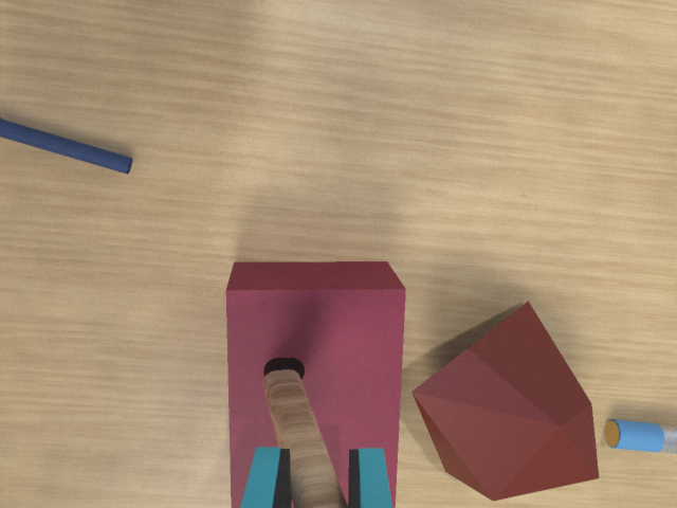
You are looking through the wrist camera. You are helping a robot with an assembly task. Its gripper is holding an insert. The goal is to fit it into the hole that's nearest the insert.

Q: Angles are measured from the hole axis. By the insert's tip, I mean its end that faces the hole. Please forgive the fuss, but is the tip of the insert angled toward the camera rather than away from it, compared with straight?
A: Yes
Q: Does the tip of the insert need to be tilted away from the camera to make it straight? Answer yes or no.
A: yes
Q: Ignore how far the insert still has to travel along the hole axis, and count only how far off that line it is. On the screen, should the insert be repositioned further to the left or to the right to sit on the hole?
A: It should be repositioned further to the right.
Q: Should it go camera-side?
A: Yes.
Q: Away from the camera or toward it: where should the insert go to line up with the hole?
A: Toward it
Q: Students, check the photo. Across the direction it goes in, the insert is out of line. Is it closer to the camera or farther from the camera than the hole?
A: Farther
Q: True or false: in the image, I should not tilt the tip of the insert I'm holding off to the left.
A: True
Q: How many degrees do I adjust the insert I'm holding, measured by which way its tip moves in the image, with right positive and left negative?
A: 9°
